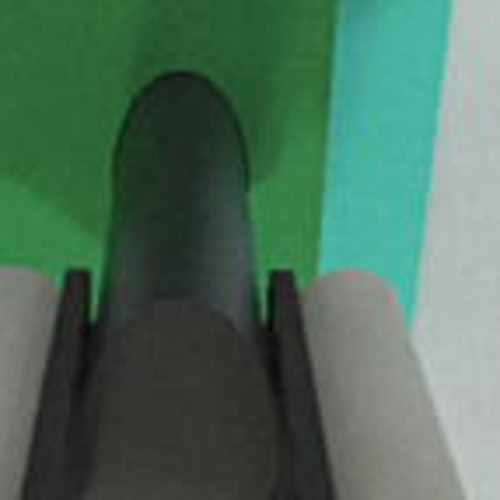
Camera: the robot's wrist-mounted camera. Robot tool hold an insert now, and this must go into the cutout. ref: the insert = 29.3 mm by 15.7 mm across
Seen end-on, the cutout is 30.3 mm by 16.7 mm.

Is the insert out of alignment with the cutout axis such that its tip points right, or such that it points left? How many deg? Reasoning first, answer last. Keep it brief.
Tip at [180, 189]
30 mm back along its center line: [179, 322]
If it were straight, that would be at [179, 322]
The difference has a component of 0.3 px left
At about 10.43 px/mm, that's 0.3 / 10.43 = 0.0 mm
Its rear end leans asin(0.0 / 30) = 0° that way
Answer: 0°
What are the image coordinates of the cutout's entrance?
[180, 188]
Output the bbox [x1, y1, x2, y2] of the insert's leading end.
[115, 76, 245, 291]
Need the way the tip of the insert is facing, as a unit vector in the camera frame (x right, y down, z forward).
[0.00, -0.45, 0.89]
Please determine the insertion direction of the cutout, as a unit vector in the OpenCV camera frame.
[0.00, -0.45, 0.89]
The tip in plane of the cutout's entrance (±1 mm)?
Yes
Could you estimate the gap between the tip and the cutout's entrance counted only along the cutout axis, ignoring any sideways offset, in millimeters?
0.2
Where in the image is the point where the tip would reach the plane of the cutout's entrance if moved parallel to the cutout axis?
[180, 188]
